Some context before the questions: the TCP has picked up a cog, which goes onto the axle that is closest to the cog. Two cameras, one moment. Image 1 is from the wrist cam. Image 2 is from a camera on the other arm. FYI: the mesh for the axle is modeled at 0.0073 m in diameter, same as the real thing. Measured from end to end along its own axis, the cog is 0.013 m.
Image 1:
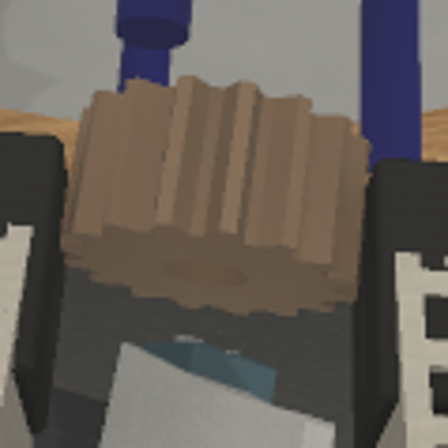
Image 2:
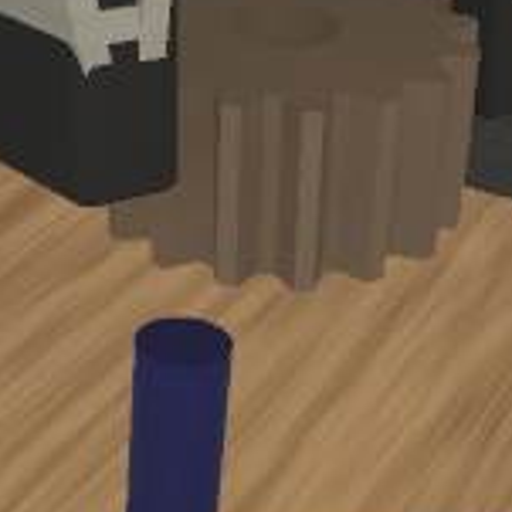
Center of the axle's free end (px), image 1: [152, 33]
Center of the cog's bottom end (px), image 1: [225, 136]
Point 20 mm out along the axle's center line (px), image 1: [132, 237]
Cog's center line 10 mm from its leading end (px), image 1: [210, 242]
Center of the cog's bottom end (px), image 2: [277, 195]
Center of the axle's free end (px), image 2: [183, 341]
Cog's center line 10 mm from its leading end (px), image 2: [283, 64]
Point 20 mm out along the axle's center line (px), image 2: [202, 79]
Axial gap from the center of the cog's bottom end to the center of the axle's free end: 9.9 mm
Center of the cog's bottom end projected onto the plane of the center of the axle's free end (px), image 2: [265, 316]
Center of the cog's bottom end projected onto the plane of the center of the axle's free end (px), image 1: [231, 37]

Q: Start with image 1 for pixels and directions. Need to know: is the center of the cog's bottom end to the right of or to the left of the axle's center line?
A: Right

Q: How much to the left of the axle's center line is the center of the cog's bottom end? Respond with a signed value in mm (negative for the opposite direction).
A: -7.6

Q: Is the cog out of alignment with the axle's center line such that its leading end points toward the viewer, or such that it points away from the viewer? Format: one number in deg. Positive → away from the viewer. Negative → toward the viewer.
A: -0.5

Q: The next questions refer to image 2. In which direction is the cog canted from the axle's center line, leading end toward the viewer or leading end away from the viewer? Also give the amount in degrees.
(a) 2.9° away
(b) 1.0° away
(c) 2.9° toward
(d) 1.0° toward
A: a

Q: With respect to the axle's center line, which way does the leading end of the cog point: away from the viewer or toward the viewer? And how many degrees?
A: 2.9° away
